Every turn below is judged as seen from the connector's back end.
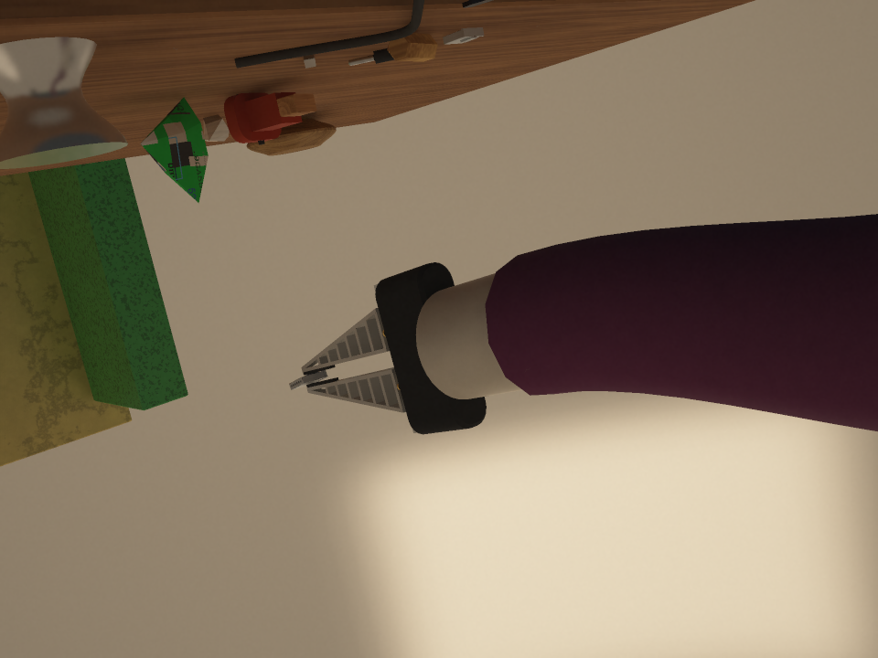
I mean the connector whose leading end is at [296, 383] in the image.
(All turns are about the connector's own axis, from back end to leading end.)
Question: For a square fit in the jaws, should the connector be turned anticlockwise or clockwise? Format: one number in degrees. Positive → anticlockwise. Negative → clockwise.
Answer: 8
